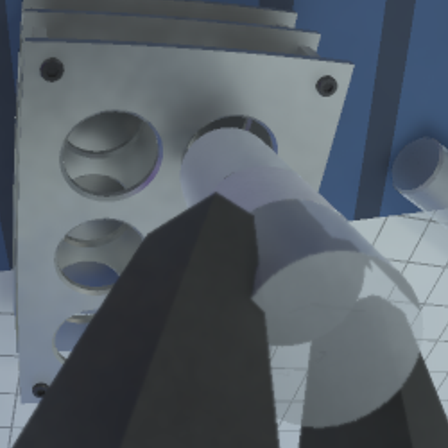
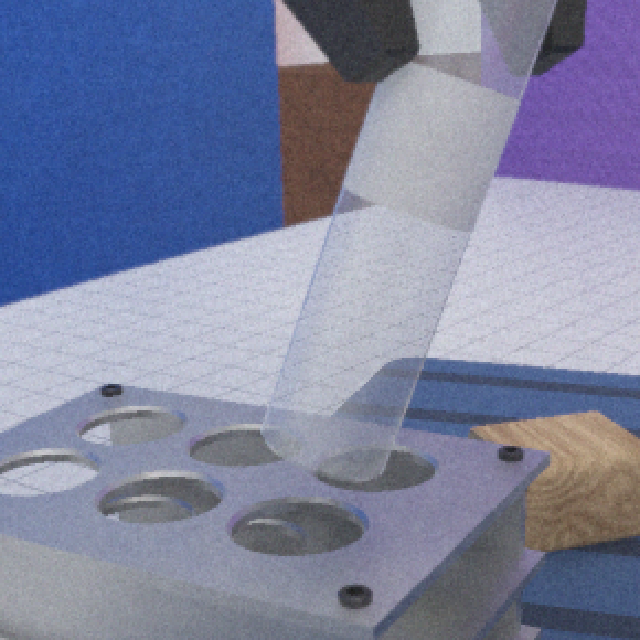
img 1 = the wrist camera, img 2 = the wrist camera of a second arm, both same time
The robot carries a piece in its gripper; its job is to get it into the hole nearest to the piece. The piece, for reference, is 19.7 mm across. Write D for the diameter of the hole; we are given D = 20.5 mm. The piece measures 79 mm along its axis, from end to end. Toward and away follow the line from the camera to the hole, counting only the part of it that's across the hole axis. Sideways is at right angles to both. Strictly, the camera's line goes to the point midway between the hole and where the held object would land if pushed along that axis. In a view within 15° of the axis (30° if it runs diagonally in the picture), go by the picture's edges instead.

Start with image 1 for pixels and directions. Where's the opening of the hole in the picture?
(230,159)
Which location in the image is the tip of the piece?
(227,174)
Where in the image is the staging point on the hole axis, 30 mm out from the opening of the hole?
(273,237)
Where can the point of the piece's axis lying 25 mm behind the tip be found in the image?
(246,205)
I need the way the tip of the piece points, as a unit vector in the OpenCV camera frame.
[-0.17, -0.37, 0.91]
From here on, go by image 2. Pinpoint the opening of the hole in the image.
(297,524)
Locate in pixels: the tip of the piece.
(320,454)
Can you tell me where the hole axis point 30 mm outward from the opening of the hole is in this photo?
(289,335)
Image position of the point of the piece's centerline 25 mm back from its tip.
(374,301)
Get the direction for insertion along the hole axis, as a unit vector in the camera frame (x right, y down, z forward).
[0.03, 0.92, 0.39]
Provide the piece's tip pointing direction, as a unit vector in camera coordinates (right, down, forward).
[-0.32, 0.88, 0.35]
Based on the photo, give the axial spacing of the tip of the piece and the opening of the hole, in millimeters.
10.5
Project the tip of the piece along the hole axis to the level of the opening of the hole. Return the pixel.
(322,517)
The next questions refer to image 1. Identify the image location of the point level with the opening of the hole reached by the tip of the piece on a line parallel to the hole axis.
(214,150)
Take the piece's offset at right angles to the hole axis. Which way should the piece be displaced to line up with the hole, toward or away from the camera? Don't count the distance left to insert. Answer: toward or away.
away
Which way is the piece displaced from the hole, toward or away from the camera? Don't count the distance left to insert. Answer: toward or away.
toward
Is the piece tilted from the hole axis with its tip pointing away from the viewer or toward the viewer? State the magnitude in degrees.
20° away
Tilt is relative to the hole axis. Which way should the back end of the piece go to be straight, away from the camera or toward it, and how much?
Away from the camera, 20 degrees.
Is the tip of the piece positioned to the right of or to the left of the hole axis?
Left
